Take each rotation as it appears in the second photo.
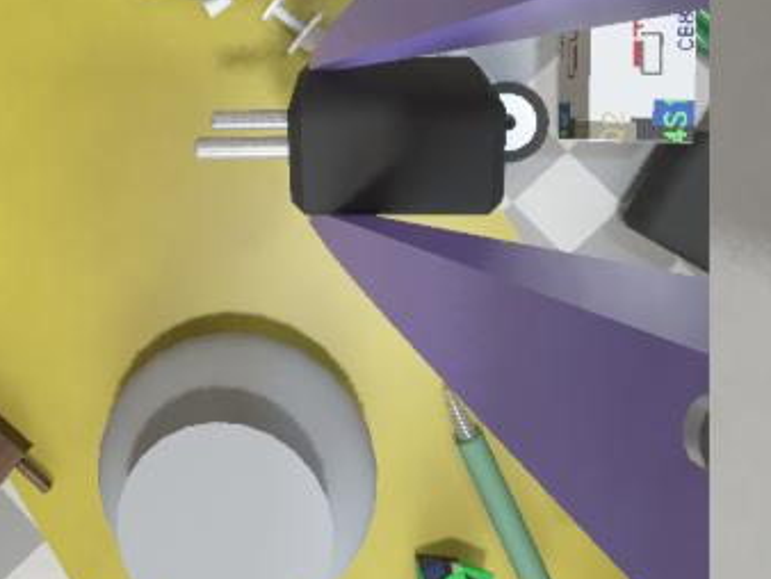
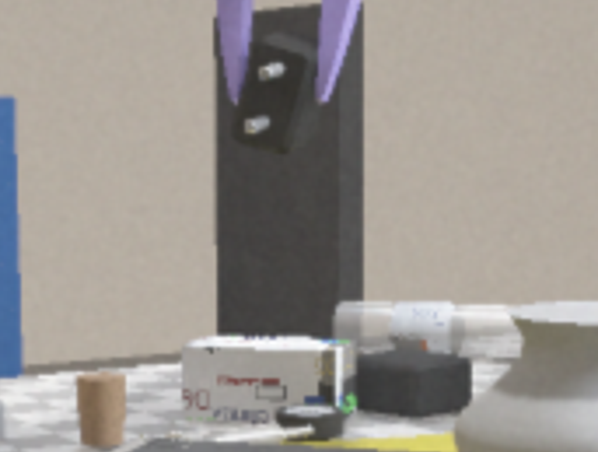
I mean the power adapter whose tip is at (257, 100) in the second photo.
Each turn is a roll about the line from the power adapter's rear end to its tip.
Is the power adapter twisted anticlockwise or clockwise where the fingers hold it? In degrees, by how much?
18° clockwise

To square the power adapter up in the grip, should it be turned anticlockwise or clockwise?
Anticlockwise
